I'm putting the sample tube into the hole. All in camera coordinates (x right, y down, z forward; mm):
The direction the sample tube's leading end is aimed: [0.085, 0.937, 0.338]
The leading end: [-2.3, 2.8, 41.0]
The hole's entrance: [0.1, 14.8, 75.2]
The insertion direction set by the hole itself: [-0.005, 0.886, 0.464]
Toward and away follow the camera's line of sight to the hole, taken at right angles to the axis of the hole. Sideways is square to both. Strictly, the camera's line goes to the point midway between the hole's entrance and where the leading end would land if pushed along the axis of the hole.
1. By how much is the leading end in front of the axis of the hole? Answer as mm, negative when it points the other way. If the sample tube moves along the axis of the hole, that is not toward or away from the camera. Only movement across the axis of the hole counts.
25

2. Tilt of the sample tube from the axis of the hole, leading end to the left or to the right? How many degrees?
right, 5°

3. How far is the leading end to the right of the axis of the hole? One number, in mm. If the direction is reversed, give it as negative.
-3

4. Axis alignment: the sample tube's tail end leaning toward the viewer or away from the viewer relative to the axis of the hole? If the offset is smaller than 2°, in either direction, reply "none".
away
